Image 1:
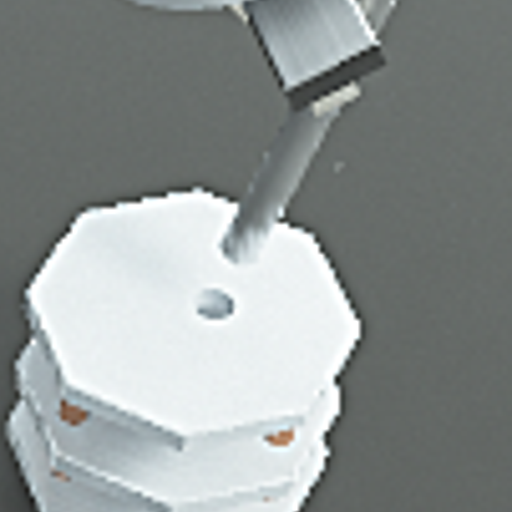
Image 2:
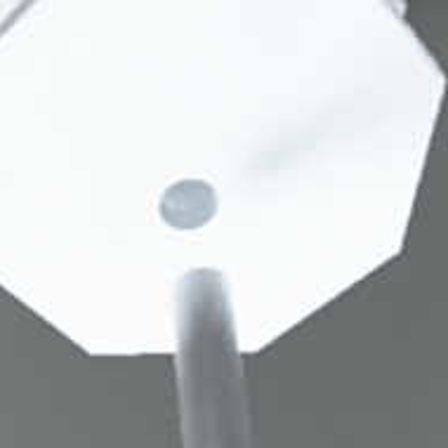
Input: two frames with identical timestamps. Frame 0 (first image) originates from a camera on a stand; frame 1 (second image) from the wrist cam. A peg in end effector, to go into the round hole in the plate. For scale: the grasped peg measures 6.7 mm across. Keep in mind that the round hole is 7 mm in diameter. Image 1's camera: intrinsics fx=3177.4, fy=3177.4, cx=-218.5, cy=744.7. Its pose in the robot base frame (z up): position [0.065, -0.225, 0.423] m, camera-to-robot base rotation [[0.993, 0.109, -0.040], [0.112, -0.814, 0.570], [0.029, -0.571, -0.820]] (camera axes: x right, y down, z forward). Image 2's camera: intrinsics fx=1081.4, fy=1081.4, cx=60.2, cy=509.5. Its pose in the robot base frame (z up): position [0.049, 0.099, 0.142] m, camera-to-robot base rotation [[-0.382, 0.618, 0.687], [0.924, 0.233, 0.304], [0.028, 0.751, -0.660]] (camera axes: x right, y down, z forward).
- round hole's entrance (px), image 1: (213, 304)
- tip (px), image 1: (237, 253)
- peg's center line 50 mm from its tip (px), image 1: (364, 13)
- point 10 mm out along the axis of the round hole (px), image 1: (222, 262)
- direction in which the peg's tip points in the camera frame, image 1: [-0.28, 0.61, 0.74]
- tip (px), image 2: (199, 283)
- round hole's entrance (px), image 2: (188, 205)
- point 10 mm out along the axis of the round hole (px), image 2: (198, 257)
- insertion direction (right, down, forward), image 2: [-0.03, -0.75, 0.66]
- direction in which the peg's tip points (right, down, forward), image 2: [-0.03, -0.90, 0.44]
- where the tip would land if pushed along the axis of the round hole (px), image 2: (188, 223)
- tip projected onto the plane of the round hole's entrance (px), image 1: (227, 300)
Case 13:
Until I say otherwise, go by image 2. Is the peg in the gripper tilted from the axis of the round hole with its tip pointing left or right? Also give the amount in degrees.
right, 3°
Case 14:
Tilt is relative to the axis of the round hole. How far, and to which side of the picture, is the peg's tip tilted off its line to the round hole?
3° to the right
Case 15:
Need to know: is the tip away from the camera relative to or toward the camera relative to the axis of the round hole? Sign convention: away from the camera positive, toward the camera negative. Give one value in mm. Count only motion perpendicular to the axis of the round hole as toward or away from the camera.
2.5
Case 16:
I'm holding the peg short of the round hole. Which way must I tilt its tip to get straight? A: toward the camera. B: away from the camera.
B
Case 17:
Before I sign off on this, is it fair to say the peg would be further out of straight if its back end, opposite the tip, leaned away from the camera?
Yes
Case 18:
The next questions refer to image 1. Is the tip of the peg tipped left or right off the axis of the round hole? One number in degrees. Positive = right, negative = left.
-13
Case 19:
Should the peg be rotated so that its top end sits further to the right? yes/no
no
